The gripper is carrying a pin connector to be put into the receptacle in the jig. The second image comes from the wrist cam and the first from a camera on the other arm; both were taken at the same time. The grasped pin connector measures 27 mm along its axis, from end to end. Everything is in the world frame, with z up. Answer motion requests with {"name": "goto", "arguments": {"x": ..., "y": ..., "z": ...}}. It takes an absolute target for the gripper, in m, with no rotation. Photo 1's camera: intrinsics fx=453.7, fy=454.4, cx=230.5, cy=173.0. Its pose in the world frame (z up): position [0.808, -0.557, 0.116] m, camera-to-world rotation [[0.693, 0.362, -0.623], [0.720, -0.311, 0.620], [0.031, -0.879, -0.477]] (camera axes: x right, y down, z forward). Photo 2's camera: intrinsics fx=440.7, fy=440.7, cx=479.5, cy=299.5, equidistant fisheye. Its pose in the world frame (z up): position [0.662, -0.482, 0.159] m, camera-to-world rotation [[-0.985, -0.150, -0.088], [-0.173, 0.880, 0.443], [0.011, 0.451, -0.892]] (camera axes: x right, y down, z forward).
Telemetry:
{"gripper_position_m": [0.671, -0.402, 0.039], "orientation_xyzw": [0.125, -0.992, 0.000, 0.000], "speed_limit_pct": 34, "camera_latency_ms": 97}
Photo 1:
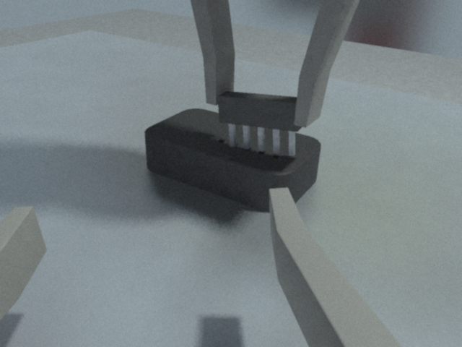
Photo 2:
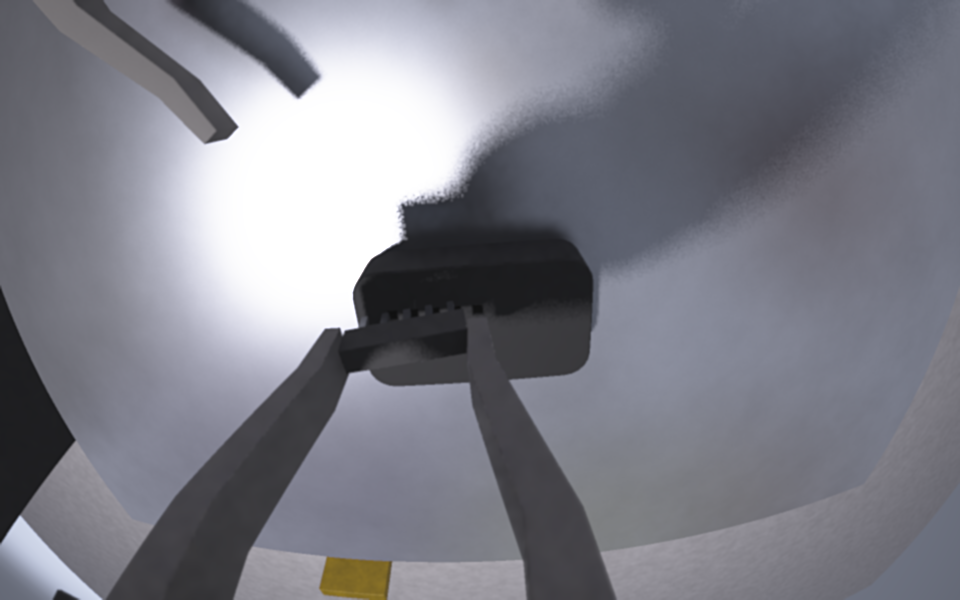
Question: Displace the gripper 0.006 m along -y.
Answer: {"name": "goto", "arguments": {"x": 0.671, "y": -0.408, "z": 0.039}}

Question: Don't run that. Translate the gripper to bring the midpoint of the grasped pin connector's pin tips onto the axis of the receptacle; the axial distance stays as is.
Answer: {"name": "goto", "arguments": {"x": 0.661, "y": -0.402, "z": 0.039}}
